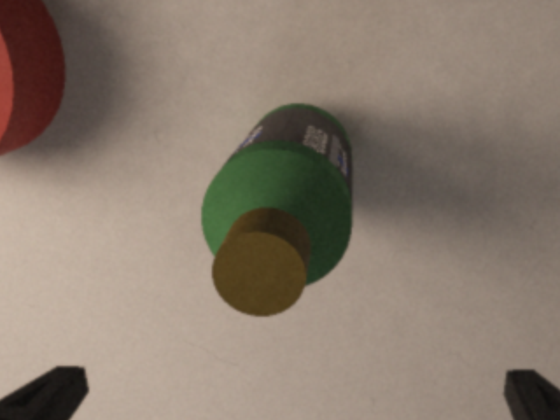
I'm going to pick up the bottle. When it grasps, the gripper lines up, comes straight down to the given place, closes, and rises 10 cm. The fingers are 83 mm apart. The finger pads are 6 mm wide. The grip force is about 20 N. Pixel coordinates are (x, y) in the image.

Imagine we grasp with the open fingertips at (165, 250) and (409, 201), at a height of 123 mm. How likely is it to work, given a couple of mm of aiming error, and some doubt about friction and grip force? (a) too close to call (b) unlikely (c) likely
a
